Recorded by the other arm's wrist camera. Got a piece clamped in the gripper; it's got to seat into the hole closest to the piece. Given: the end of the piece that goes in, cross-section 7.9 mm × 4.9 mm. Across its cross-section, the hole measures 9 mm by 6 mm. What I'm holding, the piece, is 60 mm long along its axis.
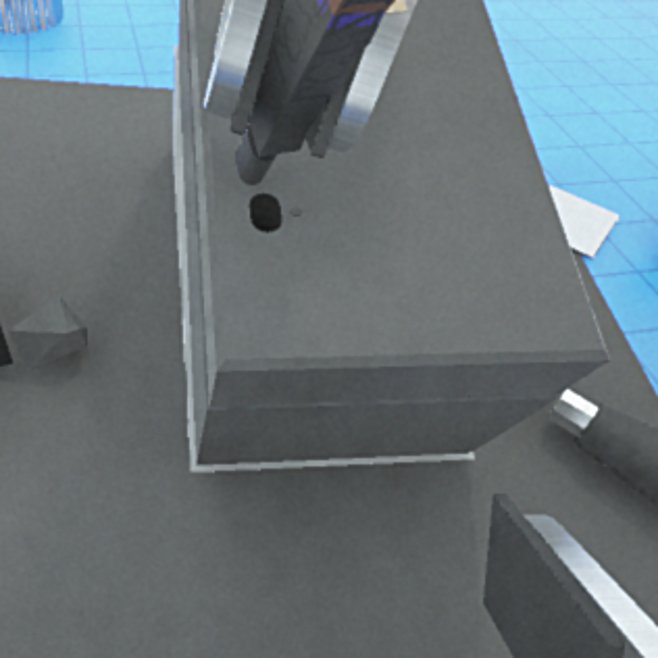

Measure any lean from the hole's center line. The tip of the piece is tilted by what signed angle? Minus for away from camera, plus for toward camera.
-12°
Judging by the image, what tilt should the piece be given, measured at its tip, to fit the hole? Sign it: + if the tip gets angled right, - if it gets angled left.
9°
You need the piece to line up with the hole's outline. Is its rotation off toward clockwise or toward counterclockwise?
It's off toward counterclockwise.
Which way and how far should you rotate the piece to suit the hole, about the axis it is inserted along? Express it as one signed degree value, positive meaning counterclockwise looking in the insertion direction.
-12°
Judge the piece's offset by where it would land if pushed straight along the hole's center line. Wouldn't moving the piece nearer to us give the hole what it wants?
Yes
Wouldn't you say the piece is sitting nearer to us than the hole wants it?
No
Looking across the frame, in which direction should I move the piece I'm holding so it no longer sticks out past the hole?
To the right.
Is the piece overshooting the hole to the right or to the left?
left
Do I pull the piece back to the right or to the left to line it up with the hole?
right
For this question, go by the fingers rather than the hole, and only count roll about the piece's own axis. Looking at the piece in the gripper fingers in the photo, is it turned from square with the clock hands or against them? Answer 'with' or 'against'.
against
